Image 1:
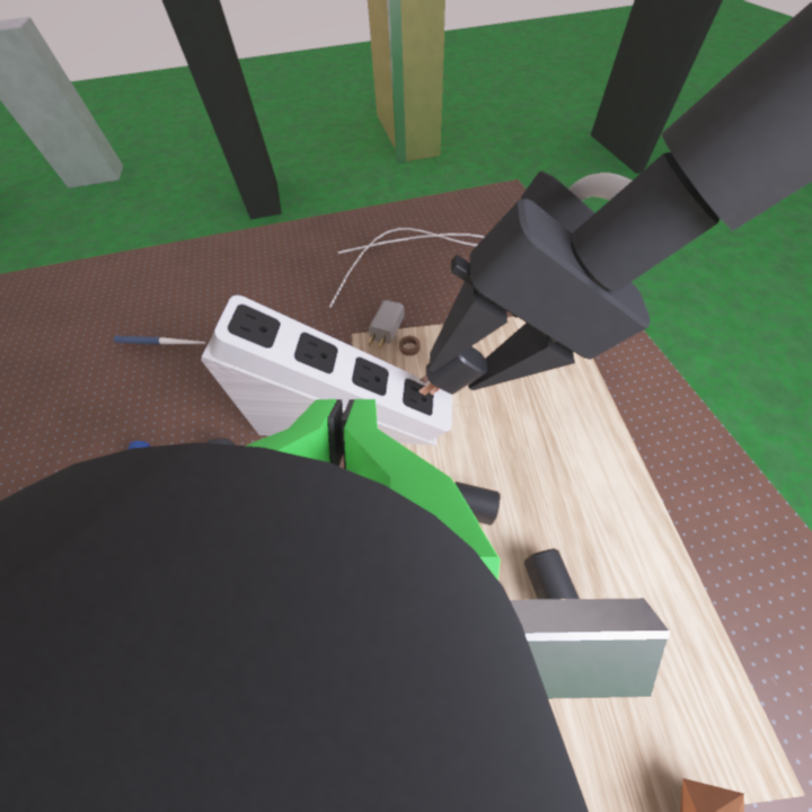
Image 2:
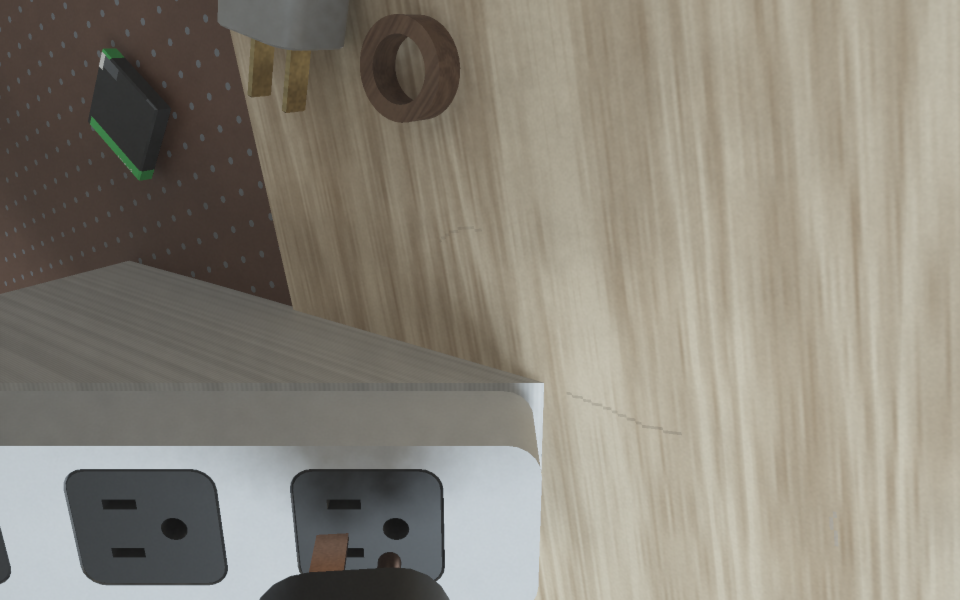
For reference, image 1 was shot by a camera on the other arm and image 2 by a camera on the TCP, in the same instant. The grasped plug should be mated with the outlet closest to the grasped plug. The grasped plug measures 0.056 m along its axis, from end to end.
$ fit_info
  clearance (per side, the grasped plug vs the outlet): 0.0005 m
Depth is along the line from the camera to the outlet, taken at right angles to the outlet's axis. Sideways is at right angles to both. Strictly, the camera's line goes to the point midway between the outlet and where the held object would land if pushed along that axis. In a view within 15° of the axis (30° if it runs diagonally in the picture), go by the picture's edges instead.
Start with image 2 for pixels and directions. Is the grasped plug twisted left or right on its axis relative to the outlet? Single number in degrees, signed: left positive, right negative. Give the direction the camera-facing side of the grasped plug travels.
0.0
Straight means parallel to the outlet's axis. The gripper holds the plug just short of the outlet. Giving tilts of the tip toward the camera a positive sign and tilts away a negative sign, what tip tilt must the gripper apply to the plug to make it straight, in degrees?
+5.9°
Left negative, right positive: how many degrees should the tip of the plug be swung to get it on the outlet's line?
4.2°
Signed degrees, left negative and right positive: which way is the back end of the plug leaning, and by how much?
+4.2°
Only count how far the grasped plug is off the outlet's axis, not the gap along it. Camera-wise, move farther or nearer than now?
Farther
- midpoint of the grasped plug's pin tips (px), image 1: x=426, y=389
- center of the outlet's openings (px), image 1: x=418, y=396
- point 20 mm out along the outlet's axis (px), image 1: x=431, y=386
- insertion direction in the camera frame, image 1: [-0.53, 0.41, 0.74]
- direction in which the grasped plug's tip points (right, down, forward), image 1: [-0.62, 0.45, 0.65]
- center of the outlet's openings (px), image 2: x=369, y=529
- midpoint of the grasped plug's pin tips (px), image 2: x=360, y=562
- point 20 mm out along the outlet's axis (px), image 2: x=354, y=594
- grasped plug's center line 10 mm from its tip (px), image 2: x=357, y=593
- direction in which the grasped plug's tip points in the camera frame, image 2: [-0.09, -0.26, 0.96]
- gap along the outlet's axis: 12.3 mm
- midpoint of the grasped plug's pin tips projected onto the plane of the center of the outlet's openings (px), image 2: x=368, y=524
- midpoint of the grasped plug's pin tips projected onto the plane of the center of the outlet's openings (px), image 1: x=418, y=395
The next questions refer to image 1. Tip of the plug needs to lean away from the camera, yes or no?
Yes
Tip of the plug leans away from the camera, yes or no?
No
